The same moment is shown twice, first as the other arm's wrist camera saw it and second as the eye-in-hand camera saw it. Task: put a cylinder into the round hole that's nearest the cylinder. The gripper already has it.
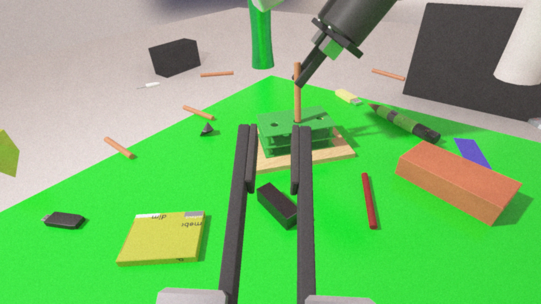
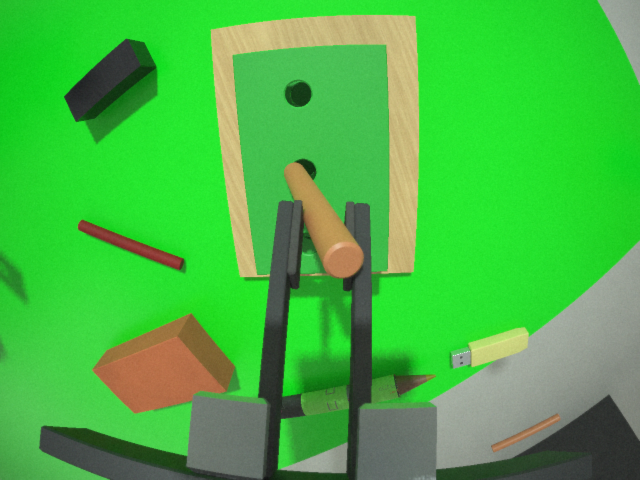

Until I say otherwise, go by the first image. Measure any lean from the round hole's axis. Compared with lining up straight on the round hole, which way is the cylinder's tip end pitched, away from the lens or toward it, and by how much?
Toward the lens, 14°

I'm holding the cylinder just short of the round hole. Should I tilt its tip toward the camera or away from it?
Away from the camera.

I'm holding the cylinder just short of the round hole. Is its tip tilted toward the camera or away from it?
Toward the camera.

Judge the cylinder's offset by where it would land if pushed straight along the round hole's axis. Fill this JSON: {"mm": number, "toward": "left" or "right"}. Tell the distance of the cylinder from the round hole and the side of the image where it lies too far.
{"mm": 0.6, "toward": "right"}

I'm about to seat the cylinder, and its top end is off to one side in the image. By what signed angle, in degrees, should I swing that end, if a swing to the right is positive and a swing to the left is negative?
2°

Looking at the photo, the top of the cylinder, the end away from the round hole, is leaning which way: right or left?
left

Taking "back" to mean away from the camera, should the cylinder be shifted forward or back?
back
